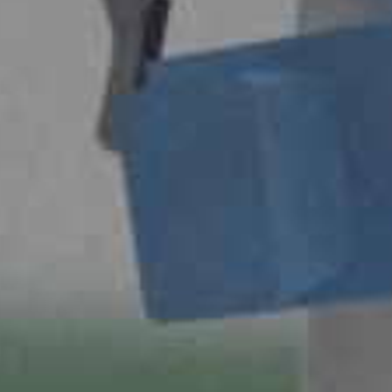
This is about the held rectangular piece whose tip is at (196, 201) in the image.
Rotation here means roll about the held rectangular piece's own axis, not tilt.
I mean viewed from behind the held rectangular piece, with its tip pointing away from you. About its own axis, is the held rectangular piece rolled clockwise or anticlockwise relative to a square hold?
Clockwise
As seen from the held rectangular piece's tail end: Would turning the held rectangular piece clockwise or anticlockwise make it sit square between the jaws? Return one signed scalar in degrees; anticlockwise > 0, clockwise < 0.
19
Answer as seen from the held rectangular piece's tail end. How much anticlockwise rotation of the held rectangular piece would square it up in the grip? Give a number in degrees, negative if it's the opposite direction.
19
